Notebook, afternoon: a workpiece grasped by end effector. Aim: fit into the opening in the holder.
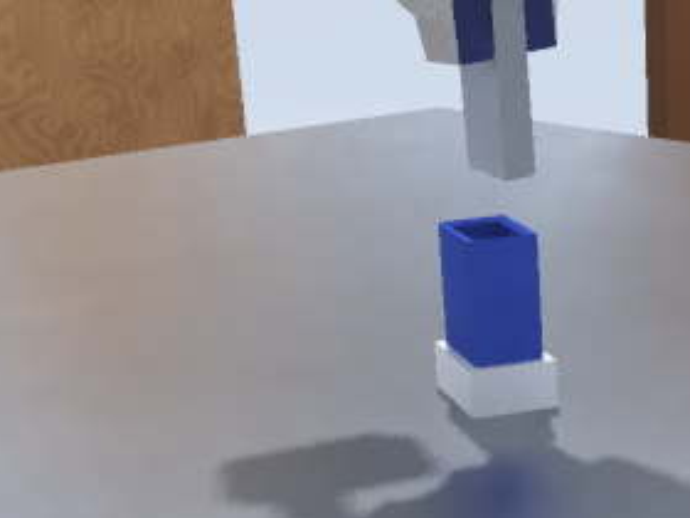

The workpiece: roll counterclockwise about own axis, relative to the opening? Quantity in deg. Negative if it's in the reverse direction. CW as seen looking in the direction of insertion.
11

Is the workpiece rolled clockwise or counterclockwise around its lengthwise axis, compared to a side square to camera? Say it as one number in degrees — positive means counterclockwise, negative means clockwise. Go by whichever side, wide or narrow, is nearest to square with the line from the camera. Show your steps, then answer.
Across its tip, its midline runs from (489, 174) to (514, 169)
Square to the camera, that would run from (487, 173) to (515, 171)
So it's rolled about 27° counterclockwise
Answer: 27

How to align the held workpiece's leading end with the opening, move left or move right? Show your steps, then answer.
Tip at (501, 172), opening at (486, 227)
Gap along the axis ≈ 15.3 mm
Pushed straight in, it lands at (504, 227)
Its miss has a component of 18.2 px right
Scale that way ≈ 3.53 px/mm
Offset = 18.2 / 3.53 = 5.2 mm
Answer: left

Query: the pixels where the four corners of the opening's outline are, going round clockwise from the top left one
(448, 222), (497, 216), (526, 233), (475, 239)

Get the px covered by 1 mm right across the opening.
3.5

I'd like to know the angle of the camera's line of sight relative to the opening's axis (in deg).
79 degrees

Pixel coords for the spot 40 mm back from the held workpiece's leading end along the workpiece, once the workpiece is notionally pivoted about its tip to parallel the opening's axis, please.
(493, 23)

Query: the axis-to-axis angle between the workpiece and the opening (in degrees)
5 degrees
